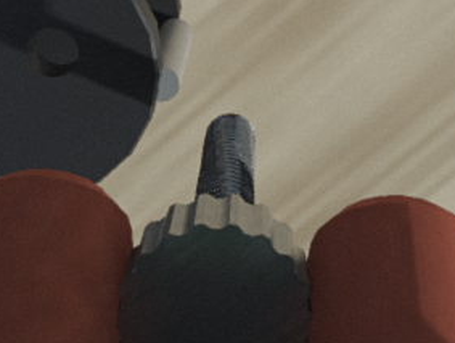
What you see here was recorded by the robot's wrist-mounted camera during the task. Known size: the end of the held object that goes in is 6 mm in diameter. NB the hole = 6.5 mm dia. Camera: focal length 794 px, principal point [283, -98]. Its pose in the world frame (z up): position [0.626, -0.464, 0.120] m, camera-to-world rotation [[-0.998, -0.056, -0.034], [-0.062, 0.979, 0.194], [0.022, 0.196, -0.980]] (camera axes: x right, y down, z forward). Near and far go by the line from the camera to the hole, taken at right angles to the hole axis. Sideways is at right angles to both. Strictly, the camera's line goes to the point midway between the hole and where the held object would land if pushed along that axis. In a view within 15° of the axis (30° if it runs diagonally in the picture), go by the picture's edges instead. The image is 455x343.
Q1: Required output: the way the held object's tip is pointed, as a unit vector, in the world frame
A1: [0.01, 0.14, -0.99]
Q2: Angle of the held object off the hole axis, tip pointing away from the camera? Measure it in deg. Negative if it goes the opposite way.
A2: 8
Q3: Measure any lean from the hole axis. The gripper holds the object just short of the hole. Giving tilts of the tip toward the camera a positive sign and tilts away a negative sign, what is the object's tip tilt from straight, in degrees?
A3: -8°
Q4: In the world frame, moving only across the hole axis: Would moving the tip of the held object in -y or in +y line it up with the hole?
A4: -y
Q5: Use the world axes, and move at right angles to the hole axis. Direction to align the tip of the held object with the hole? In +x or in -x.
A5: +x
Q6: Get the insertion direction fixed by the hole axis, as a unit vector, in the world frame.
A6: [0.00, 0.00, -1.00]
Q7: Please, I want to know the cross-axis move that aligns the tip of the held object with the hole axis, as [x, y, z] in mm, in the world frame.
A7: [22.7, -6.5, 0.0]
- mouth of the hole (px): [52, 52]
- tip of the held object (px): [230, 136]
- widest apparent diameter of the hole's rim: 53 px
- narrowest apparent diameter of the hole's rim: 49 px
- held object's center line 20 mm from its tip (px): [223, 212]
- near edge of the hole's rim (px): [60, 29]
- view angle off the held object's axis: 20°
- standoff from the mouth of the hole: 6.7 mm
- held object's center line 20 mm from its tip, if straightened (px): [220, 240]
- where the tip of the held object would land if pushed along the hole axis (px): [232, 110]
